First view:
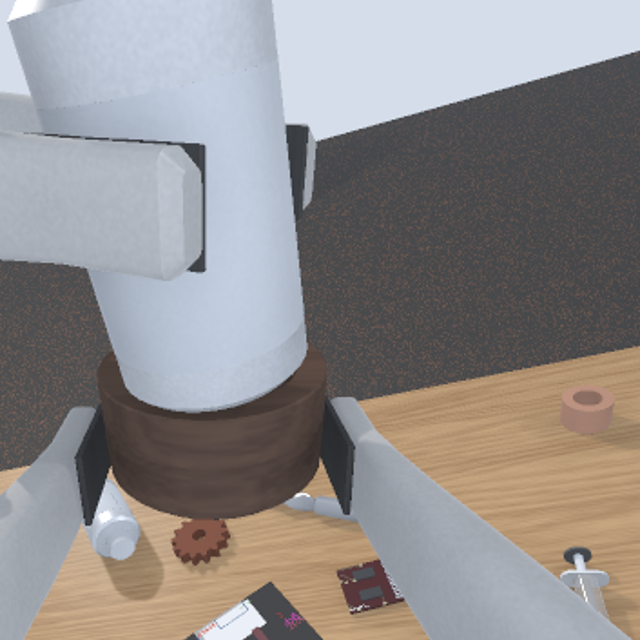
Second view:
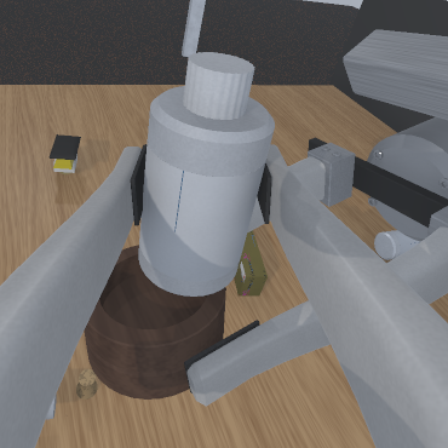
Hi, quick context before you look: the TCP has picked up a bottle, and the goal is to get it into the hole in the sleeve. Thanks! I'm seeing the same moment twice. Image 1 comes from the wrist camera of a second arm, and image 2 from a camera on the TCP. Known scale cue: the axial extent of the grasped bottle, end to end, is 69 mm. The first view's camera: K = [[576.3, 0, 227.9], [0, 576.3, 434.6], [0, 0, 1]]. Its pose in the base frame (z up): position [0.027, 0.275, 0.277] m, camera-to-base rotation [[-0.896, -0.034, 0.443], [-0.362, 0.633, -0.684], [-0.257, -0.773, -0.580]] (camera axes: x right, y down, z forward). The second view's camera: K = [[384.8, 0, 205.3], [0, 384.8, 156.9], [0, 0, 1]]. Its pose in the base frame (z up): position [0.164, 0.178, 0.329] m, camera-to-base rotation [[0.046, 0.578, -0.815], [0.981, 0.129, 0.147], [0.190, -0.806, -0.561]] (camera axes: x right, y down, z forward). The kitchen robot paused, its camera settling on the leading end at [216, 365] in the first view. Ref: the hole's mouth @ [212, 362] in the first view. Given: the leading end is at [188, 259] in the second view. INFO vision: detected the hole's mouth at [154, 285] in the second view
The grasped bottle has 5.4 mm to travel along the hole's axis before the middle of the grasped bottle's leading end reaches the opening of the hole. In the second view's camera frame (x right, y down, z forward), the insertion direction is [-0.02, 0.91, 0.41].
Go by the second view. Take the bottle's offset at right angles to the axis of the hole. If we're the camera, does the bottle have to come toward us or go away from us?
toward us

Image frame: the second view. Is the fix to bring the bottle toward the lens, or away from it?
Toward the lens, 5.7 mm.

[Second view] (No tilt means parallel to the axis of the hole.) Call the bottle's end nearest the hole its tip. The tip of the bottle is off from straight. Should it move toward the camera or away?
toward

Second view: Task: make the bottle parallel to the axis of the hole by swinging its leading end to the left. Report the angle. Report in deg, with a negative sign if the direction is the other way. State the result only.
-6.5

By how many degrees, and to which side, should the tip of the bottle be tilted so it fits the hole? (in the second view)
6.5° to the right
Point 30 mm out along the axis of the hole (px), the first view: [206, 210]
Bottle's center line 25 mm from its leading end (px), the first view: [187, 229]
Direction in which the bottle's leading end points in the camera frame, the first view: [0.17, 0.79, 0.58]
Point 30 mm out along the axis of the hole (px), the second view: [151, 207]
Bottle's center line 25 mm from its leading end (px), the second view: [198, 201]
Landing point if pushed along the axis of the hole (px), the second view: [188, 272]
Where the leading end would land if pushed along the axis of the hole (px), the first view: [216, 391]

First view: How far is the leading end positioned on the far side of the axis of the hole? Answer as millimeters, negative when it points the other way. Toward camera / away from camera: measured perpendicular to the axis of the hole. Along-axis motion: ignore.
-12.7

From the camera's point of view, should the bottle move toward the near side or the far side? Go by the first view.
Toward the far side.
